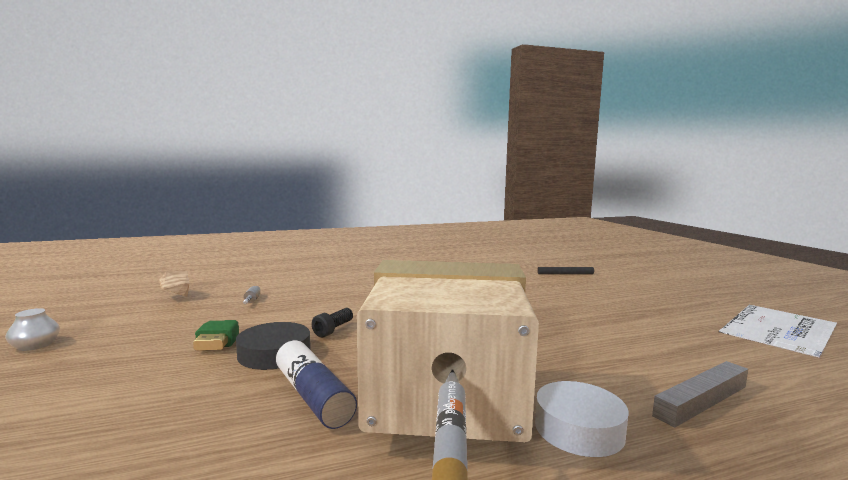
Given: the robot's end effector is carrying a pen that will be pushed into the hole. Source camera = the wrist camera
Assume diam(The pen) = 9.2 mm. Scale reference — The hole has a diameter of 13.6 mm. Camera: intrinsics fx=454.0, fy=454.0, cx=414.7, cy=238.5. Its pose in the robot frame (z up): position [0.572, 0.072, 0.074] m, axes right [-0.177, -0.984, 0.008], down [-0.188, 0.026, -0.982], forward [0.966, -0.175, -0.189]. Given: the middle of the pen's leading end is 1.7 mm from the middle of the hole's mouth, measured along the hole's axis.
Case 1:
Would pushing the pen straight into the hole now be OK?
Yes. It's lined up and straight, so guide it straight in.

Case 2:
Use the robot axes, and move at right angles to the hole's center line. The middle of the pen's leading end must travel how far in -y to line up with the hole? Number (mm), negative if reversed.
-1.4

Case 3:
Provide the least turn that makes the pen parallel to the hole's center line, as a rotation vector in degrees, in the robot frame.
[0, 0, 0]

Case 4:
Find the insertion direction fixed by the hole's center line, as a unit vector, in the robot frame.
[0.96, -0.27, 0.00]
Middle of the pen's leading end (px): (452, 370)
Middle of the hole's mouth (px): (448, 368)
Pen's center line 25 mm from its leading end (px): (451, 405)
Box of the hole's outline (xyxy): [431, 352, 466, 384]
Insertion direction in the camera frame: [0.09, -0.19, 0.98]
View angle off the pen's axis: 26.9°
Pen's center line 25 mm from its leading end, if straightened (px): (451, 406)
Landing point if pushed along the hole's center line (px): (452, 368)
